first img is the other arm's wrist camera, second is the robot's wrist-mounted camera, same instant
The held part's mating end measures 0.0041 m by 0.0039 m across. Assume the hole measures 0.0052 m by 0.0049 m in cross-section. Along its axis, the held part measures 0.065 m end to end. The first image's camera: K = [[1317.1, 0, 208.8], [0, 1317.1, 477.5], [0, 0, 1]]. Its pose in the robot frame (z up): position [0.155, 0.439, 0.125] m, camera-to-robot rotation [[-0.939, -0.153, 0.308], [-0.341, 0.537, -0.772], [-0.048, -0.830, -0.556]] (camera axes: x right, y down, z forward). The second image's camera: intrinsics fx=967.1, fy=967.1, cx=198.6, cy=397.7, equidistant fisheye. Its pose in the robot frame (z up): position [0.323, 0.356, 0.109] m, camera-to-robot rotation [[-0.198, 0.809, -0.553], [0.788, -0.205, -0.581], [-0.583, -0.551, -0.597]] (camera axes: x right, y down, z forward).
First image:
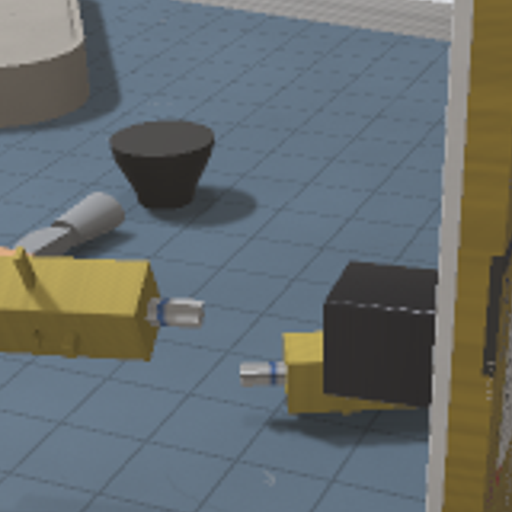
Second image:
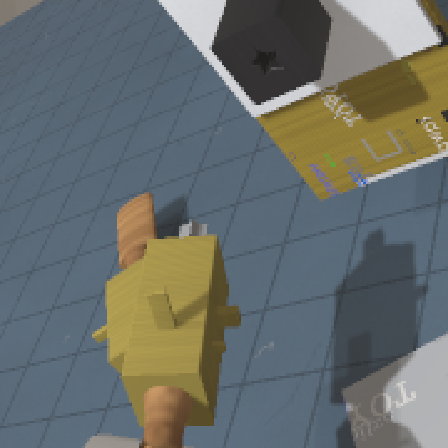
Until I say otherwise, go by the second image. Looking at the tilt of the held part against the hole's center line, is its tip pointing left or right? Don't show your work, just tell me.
Left
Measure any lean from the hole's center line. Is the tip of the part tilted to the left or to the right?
The tip is tilted to the left.
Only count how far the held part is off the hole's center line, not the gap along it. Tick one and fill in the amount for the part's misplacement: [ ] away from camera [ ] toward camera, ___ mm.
Away from camera, 16 mm
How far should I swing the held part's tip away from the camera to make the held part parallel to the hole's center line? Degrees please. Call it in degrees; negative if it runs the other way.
-3
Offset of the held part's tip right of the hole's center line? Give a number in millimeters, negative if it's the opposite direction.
-4
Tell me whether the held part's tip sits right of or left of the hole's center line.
Left
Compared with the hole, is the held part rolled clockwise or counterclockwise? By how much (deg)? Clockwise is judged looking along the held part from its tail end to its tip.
Can't tell exactly from this view: probably between 42° clockwise and 14° clockwise. A closer look or another angle would help.
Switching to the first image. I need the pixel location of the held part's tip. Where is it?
[201, 314]
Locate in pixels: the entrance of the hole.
[337, 327]
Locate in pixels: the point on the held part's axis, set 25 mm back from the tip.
[44, 306]
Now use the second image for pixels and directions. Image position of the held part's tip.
[195, 227]
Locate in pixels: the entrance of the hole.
[266, 61]
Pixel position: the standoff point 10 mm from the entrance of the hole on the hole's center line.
[256, 98]
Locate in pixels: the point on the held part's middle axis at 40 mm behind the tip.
[162, 441]
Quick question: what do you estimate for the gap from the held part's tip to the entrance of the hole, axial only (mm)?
25 mm
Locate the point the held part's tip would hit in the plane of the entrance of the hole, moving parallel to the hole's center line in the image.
[223, 128]
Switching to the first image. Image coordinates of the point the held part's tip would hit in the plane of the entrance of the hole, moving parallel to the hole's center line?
[363, 334]
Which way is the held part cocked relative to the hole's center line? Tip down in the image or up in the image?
Up
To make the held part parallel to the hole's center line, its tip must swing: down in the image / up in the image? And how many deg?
Down, 4°
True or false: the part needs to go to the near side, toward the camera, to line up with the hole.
True
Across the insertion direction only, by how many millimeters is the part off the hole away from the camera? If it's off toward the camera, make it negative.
+17 mm
